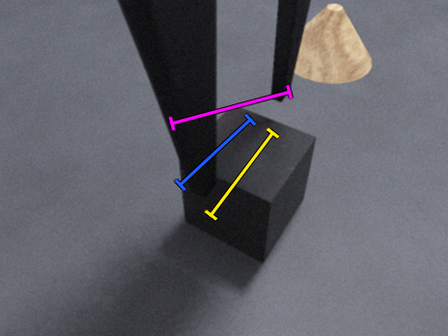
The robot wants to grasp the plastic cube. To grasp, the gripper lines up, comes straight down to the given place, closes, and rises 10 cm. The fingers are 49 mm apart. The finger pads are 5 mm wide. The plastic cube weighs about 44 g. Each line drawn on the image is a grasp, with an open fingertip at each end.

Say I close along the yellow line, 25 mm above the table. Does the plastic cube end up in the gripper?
Yes
